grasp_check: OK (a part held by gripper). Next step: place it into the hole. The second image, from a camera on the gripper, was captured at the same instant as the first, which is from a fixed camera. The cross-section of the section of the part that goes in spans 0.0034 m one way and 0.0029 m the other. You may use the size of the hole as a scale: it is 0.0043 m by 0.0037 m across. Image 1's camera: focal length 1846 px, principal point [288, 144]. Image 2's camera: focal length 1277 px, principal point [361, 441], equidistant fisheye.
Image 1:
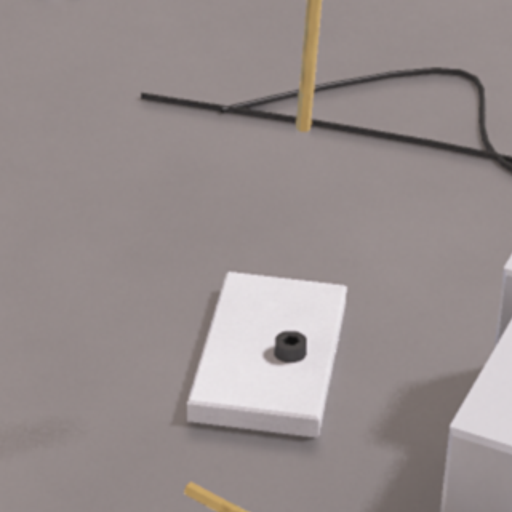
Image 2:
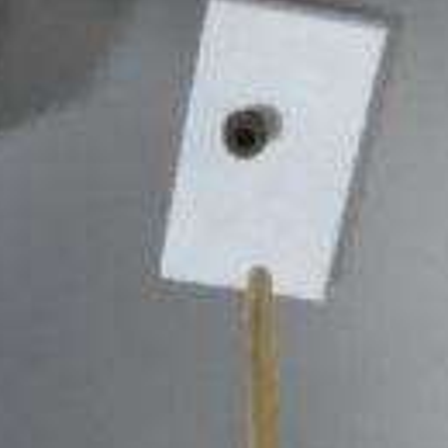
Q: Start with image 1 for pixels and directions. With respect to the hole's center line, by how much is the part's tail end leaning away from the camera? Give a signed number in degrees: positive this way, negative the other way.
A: 1
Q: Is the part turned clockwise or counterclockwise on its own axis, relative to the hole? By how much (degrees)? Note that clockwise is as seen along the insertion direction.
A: Can't tell exactly from this view: probably between 4 degrees clockwise and 41 degrees counterclockwise. A closer look or another angle would help.
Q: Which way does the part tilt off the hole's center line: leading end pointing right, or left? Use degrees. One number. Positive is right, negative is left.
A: -2
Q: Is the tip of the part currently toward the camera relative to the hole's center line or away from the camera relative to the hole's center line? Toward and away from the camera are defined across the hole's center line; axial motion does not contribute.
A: Toward
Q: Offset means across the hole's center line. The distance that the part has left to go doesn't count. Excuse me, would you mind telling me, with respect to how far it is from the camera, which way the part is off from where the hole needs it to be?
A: Too near the camera
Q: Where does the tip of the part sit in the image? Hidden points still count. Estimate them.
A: [303, 129]
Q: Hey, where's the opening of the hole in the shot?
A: [290, 340]
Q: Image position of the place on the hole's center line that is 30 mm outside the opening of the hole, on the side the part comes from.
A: [296, 239]
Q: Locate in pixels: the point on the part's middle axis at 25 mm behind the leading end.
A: [311, 31]
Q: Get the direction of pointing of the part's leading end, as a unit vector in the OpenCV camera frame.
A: [-0.07, 0.86, 0.50]
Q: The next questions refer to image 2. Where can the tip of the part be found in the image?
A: [259, 275]
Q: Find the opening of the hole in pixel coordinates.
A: [245, 137]
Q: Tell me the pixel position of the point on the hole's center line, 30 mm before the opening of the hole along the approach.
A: [251, 201]
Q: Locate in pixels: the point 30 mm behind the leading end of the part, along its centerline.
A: [262, 396]
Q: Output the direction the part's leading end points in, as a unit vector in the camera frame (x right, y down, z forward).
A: [-0.08, -0.56, 0.82]
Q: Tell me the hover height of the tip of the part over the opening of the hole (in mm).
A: 62 mm
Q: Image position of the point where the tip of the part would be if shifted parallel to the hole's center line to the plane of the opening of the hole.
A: [245, 123]
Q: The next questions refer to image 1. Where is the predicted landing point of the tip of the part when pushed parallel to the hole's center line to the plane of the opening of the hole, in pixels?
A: [291, 346]
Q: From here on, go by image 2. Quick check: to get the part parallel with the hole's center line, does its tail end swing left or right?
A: Right
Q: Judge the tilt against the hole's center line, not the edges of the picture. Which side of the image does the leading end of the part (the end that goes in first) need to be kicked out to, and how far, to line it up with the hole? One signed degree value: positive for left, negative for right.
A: 2°
